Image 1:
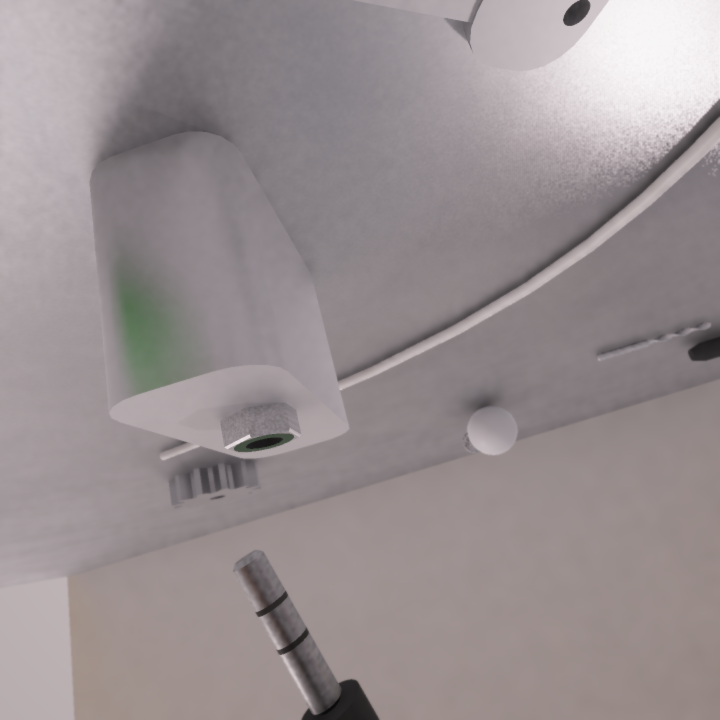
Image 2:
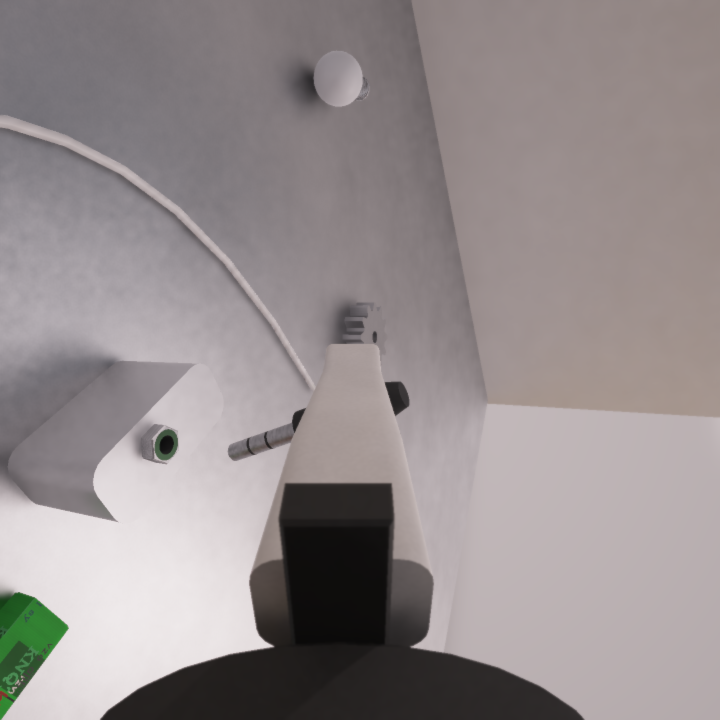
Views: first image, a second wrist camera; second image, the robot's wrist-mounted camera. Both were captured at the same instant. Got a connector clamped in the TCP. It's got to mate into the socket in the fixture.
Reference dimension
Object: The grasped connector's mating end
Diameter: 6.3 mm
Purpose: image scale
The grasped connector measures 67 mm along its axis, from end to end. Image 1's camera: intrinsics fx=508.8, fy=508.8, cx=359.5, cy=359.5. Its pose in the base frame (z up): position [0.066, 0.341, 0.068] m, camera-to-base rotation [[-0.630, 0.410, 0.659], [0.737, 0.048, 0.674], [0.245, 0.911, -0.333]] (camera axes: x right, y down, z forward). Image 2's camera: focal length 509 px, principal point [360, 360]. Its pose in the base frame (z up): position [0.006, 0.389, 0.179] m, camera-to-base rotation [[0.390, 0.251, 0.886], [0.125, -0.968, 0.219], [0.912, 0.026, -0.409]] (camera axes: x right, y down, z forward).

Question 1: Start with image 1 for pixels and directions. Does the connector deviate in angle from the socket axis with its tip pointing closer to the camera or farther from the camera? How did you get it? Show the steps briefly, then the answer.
If it were straight, the connector would be seen about 88° from end-on
It's seen about 96° from end-on
Its back end leans 96 - 88 = 8° farther from the camera, so its tip points closer to the camera
=> closer

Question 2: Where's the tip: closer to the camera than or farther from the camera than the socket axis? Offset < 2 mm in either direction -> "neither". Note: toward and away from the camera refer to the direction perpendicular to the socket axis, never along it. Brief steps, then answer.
Image 1: tip at [245, 556], socket at [264, 442]
Image 2: tip at [231, 453], socket at [166, 444]
Let g be the gap along the axis, d the offset away from image 1's camera, and s the offset to the right in image 1
s ≈ -6.7 mm
In image 1 it looks 19.7 mm out along the axis: 0.97 g + 0.22 d + 0.01 s = 19.7
In image 2 it looks 0.0 mm across the axis (down is positive): -0.5 d - 0.87 s = 0.0
Solving: g = 17.7 mm, d = 11.7 mm
=> farther

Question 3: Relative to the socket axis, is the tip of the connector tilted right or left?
left
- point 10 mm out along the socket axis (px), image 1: [275, 498]
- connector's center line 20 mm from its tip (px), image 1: [300, 654]
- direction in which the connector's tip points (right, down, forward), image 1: [-0.52, -0.85, 0.10]
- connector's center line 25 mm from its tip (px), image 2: [290, 433]
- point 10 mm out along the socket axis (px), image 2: [189, 447]
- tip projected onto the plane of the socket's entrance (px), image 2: [193, 448]
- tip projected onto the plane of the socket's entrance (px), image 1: [230, 463]

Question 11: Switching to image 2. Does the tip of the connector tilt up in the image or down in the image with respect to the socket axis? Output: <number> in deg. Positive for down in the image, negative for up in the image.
21

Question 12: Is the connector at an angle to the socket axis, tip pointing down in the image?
yes
